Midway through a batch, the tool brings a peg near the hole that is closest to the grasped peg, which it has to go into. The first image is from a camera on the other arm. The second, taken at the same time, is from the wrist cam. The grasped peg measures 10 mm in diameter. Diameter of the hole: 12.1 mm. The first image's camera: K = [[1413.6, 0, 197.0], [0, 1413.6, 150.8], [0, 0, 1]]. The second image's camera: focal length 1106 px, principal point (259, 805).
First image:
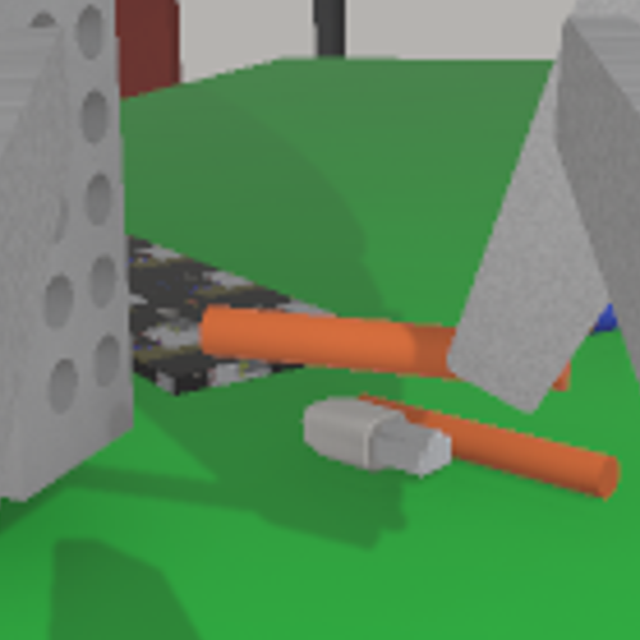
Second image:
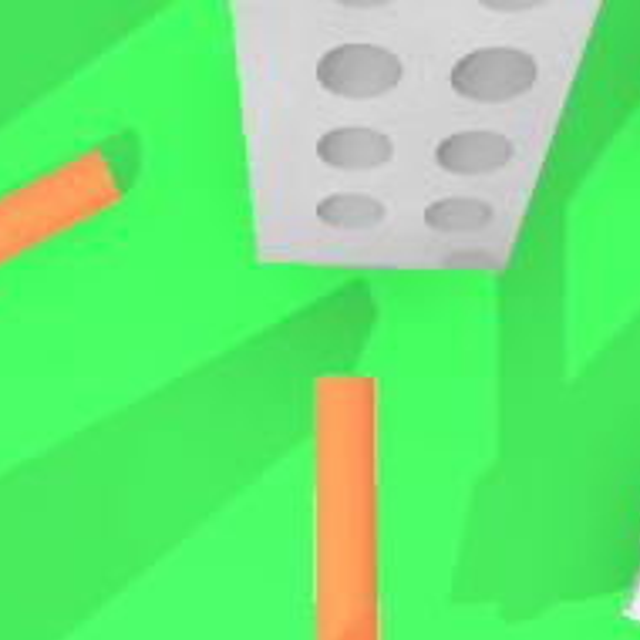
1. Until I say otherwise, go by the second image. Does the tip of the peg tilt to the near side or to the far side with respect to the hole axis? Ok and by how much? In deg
near side, 1°

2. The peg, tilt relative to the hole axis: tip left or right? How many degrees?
left, 4°

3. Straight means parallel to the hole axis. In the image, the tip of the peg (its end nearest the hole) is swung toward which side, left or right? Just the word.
left

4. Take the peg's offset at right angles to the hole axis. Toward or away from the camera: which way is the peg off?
Away from the camera

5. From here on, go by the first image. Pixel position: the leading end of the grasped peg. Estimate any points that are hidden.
(209, 330)

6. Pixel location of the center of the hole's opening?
(58, 302)

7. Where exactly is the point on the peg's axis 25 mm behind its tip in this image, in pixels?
(326, 341)

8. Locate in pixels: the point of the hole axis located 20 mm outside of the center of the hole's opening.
(139, 310)

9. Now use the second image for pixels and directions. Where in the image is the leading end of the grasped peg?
(343, 384)

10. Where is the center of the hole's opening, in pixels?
(354, 149)

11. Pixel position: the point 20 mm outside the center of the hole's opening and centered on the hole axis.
(346, 276)

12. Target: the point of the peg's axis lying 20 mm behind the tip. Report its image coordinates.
(345, 509)

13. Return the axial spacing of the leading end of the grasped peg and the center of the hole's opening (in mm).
35.9 mm

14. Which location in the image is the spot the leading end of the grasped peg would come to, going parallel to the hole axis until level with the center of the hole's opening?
(357, 159)

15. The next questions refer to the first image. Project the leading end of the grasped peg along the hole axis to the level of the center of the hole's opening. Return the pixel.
(60, 314)
